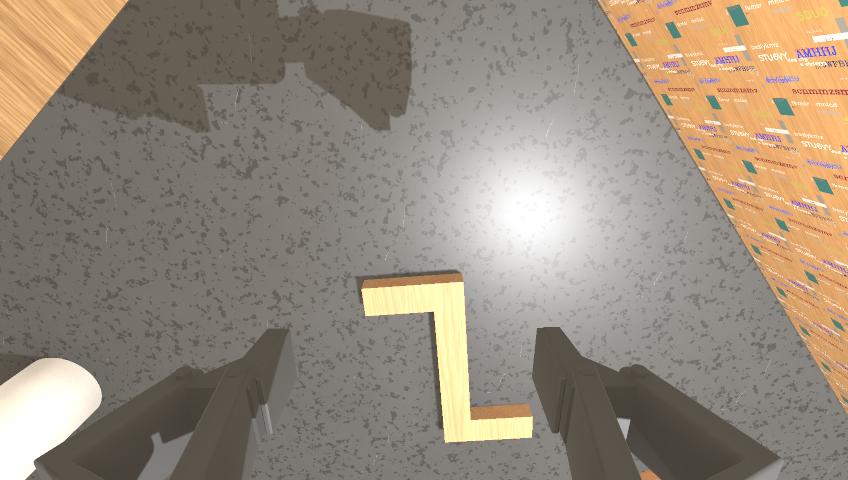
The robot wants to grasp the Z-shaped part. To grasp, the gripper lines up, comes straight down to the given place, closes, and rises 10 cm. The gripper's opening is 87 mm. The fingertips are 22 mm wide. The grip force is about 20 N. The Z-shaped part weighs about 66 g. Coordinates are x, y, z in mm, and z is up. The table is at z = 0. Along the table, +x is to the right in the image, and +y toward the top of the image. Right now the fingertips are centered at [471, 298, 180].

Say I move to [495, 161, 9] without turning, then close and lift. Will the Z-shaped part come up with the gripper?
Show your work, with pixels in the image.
Open fingertips: [398, 363] and [497, 363]
Their height above the table: 9 mm
Way in: clear.
The fingers overlap it by 6 mm from their tips.
Width at the pads: 25 mm
Once gripped, the pads press on it head-on.
Weight: about 66 g
Center of mass: [452, 363], 1 mm horizontally from the middle of where it's gripped
The pads can hold that.
Answer: Yes.

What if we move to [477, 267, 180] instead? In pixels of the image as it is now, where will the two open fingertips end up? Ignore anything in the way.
[319, 420] and [542, 419]

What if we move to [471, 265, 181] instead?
[303, 425] and [526, 425]
